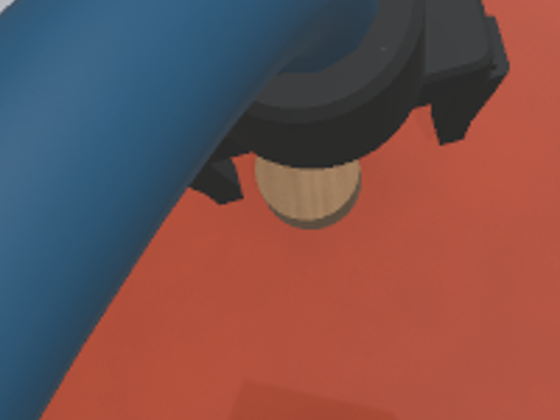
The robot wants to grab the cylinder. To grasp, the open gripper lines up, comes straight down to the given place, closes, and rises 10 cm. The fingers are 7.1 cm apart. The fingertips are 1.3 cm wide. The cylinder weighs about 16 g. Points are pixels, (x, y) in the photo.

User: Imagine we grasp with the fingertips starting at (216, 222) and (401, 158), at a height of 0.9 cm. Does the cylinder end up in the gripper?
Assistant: Yes
